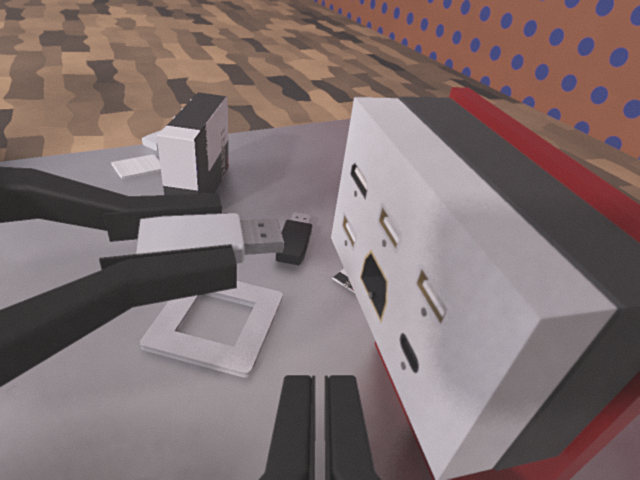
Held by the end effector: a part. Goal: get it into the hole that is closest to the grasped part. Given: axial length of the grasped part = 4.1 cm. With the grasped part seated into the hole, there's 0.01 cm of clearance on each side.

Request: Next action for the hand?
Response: It's lined up and straight, so push it straight in.
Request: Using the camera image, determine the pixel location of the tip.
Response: (280, 235)
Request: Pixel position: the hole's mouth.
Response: (348, 230)
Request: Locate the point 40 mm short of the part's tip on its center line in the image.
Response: (143, 243)
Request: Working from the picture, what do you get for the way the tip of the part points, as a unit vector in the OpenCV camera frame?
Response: [0.96, -0.06, 0.26]
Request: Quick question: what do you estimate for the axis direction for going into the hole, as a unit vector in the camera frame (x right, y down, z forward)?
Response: [0.96, -0.06, 0.26]
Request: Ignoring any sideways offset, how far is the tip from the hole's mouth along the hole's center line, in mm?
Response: 22.7 mm
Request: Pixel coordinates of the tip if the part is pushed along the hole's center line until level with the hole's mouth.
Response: (348, 230)
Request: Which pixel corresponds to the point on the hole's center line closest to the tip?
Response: (280, 234)
